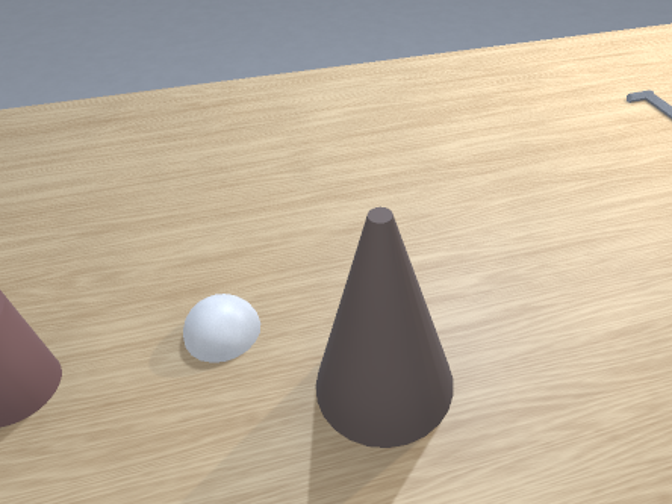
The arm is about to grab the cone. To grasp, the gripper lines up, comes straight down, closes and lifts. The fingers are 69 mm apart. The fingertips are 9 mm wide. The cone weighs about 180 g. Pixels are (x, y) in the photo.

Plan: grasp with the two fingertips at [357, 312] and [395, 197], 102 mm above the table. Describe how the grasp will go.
It's held firmly, and lifts cleanly.
